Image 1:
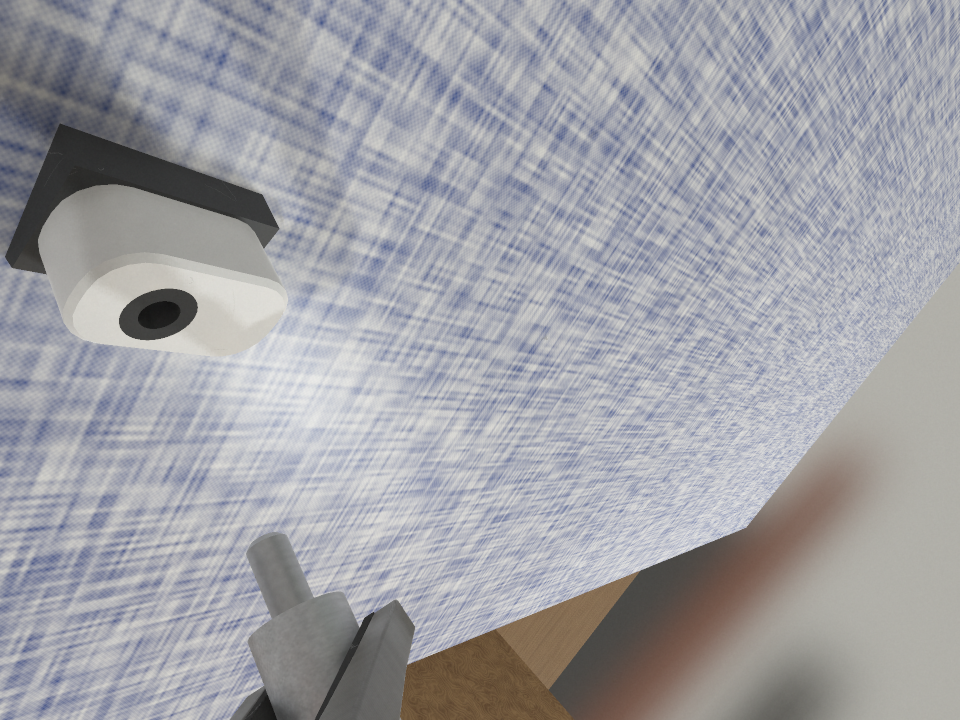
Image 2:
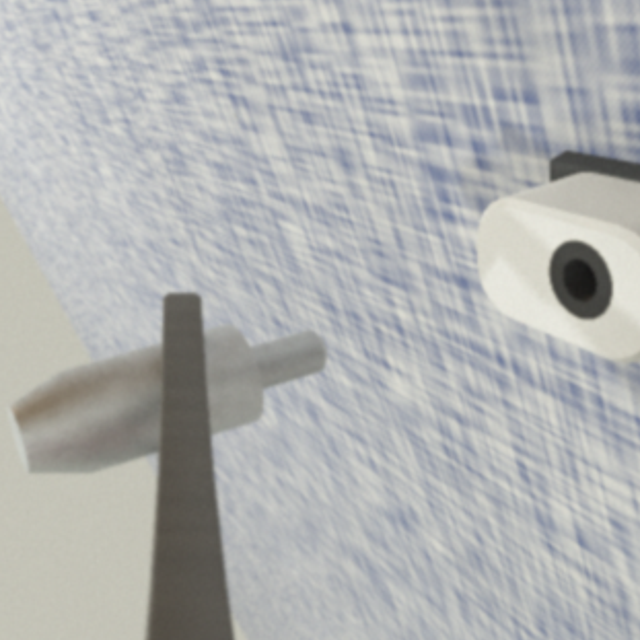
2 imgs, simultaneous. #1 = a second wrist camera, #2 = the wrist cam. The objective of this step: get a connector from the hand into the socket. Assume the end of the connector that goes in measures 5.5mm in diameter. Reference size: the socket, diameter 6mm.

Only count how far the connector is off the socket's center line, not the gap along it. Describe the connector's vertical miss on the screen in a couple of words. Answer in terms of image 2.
Too far up
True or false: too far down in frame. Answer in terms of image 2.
False
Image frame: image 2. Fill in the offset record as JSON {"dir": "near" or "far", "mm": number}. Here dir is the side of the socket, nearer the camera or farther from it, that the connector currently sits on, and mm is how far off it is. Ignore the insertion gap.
{"dir": "far", "mm": 2}
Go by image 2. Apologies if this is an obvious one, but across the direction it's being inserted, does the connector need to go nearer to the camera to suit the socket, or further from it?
nearer
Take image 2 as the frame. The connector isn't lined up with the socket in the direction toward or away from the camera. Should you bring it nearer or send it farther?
Nearer
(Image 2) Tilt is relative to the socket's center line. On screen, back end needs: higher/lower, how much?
Lower, 2°
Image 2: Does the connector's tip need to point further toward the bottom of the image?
No
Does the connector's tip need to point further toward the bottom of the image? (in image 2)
No
